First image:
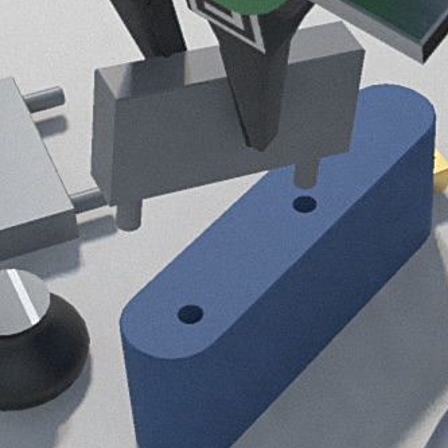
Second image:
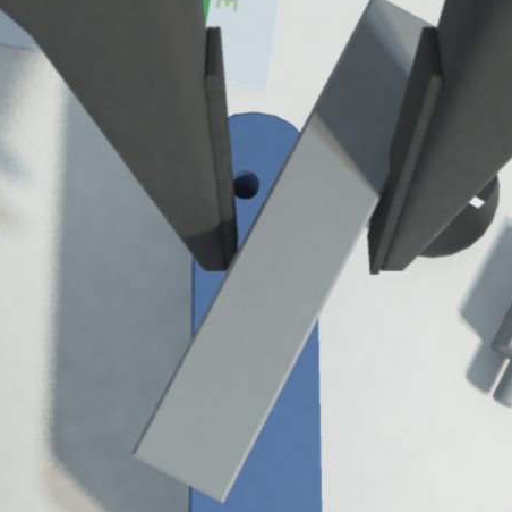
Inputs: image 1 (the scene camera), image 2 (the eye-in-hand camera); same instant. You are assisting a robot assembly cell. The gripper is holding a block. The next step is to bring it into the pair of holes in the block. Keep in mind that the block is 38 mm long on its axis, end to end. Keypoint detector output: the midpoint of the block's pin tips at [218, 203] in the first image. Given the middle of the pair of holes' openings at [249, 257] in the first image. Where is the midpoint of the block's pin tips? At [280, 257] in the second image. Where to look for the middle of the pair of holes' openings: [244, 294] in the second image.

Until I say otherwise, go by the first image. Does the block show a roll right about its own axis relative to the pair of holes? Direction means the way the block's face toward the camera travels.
no
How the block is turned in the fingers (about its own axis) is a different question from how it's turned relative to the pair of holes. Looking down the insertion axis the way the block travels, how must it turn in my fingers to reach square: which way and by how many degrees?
Counterclockwise, 28 degrees
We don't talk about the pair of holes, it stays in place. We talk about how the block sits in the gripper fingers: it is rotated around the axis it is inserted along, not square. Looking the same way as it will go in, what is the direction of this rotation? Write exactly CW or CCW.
CW
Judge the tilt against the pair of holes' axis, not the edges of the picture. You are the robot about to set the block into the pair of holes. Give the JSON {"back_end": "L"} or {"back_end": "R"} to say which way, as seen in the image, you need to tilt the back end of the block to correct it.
{"back_end": "L"}
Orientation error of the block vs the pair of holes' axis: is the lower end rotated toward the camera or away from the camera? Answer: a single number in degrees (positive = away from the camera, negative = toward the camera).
-2
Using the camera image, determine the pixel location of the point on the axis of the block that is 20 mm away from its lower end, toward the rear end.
[226, 129]
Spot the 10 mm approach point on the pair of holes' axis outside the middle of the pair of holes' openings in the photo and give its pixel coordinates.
[247, 225]
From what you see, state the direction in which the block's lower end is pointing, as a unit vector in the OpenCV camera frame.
[-0.15, 0.72, 0.68]
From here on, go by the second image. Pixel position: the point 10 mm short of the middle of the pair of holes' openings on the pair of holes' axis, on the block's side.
[249, 287]
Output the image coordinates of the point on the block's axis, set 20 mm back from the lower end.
[288, 250]
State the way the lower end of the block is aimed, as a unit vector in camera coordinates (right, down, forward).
[-0.04, 0.05, 1.00]
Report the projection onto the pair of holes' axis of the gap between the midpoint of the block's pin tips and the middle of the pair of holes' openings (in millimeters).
17.1
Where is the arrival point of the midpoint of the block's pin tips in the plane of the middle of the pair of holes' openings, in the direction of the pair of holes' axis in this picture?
[268, 272]
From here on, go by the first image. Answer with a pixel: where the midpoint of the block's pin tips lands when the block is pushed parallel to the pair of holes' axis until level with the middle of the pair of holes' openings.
[222, 260]
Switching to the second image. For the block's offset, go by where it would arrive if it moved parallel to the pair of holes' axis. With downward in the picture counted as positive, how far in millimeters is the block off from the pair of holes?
-3.9 mm
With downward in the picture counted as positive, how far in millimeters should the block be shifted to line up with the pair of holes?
+3.9 mm
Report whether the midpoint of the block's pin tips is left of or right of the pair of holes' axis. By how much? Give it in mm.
4.2 mm right
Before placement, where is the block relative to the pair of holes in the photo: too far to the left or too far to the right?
It's too far to the right.
